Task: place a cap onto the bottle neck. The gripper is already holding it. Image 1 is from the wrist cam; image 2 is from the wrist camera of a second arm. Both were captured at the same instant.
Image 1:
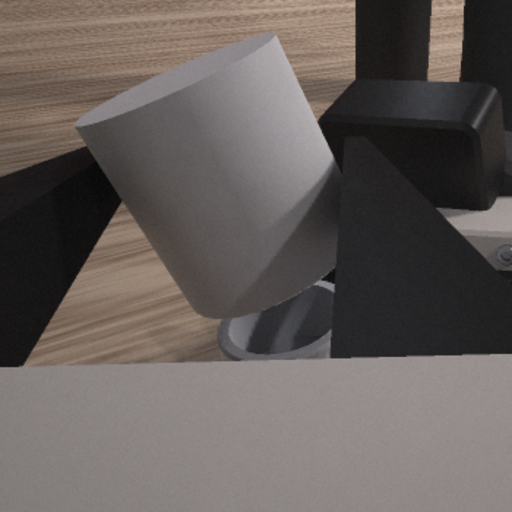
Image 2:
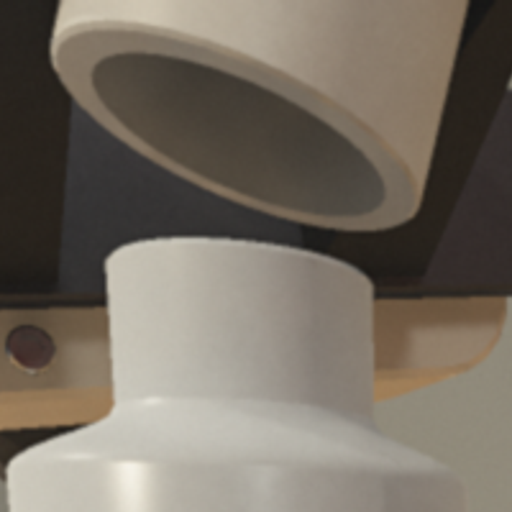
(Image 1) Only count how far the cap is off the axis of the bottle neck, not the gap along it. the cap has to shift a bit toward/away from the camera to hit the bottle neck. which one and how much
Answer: toward, 2 mm
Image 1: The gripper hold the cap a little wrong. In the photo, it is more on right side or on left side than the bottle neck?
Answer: Right side
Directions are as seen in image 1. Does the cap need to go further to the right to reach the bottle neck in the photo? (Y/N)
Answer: N
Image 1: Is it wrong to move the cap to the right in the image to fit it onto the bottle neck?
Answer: Yes
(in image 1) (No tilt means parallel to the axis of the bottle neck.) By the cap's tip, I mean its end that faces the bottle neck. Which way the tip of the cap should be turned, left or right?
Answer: It should be turned to the left.
